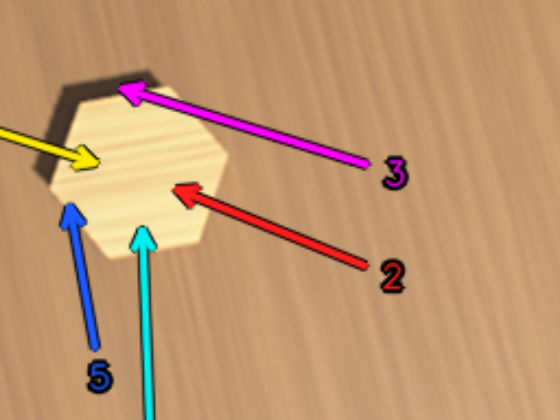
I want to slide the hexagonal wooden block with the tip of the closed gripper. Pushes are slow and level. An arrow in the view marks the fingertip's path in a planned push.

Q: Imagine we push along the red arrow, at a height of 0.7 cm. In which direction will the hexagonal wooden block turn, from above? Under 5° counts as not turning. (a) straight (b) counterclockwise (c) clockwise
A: a
